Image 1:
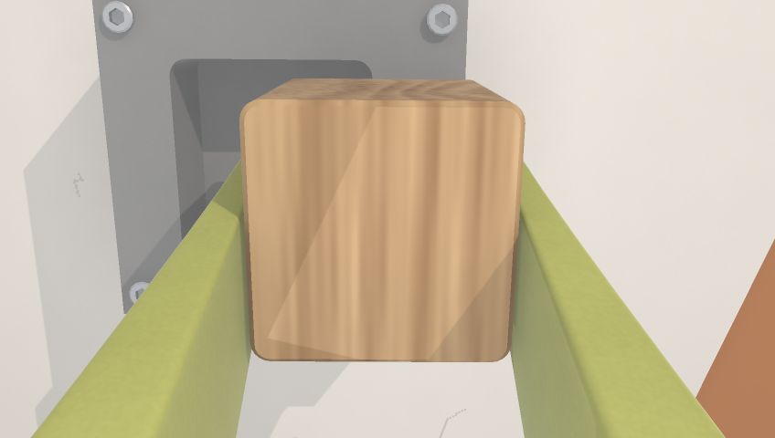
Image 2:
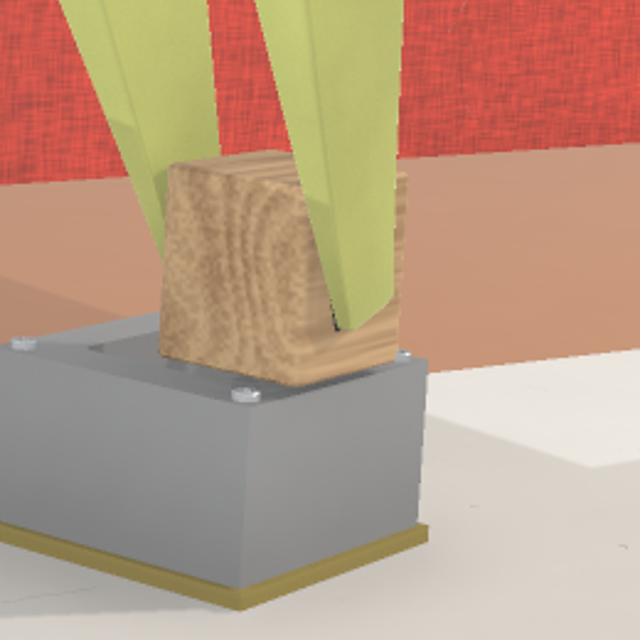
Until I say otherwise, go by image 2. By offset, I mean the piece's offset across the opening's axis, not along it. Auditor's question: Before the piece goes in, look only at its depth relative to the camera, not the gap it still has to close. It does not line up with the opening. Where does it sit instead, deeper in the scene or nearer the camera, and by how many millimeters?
Nearer the camera, 17 mm

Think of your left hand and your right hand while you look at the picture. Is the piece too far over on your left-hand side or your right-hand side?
It's too far over on the right-hand side.

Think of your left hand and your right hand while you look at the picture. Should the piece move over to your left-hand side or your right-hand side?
It should move over to the left-hand side.
